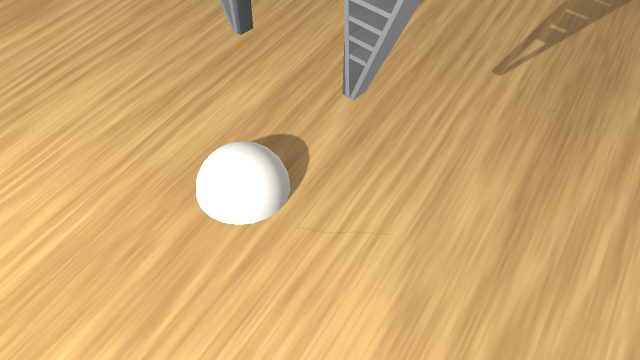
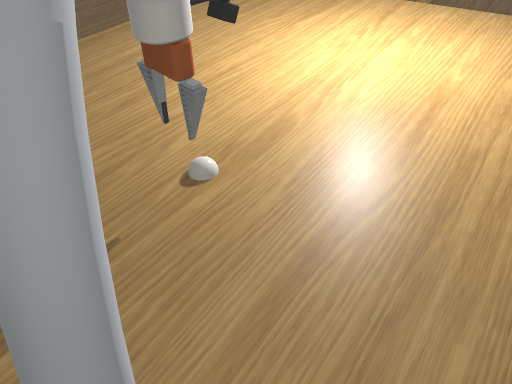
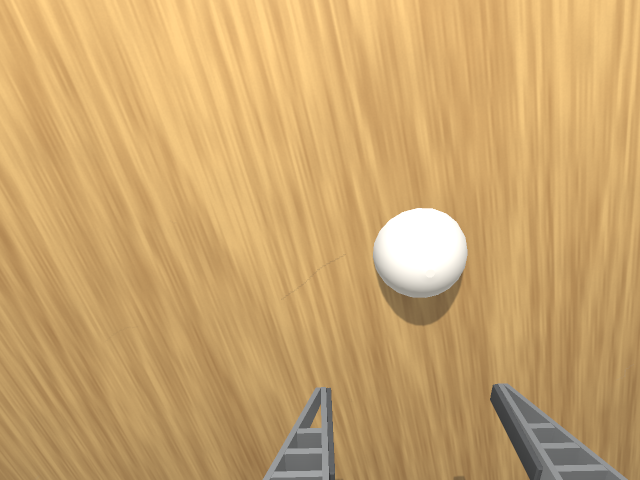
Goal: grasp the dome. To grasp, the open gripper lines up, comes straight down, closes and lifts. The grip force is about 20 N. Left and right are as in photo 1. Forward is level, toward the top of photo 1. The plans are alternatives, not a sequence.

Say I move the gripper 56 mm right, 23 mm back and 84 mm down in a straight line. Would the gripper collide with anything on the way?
Yes

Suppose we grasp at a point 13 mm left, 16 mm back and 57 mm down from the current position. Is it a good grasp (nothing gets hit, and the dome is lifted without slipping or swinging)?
No.
